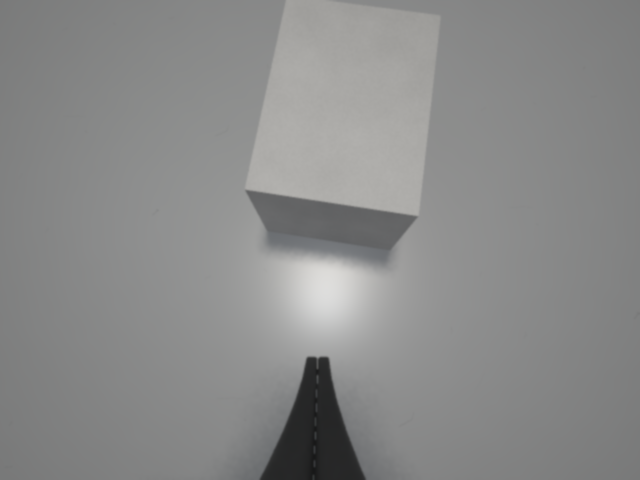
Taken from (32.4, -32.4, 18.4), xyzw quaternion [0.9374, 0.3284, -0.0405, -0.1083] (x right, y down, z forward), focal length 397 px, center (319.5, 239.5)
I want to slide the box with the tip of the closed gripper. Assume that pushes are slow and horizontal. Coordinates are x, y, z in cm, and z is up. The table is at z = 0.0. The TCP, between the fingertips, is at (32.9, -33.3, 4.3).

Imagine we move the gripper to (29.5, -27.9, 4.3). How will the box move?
It slides along with almost no turn.

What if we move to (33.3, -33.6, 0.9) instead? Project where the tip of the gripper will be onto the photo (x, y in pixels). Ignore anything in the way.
(322, 370)

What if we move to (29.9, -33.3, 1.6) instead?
(262, 313)

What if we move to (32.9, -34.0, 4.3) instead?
(306, 380)
